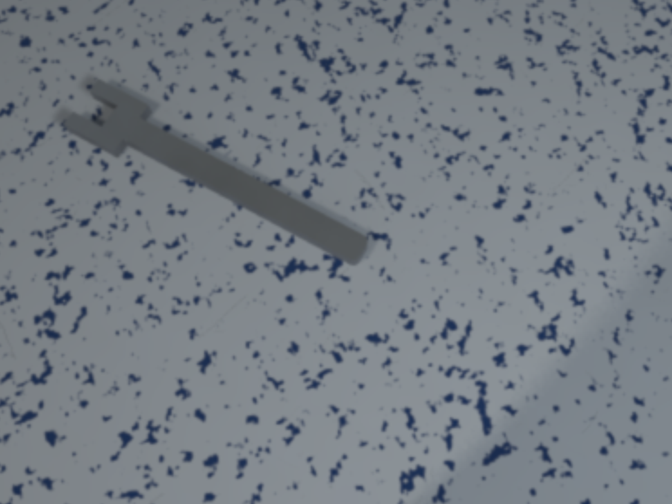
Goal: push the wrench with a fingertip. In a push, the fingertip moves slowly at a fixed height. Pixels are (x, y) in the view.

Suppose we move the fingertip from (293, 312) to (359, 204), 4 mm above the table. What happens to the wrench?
It slides, and turns counterclockwise by about 20° (seen from above).
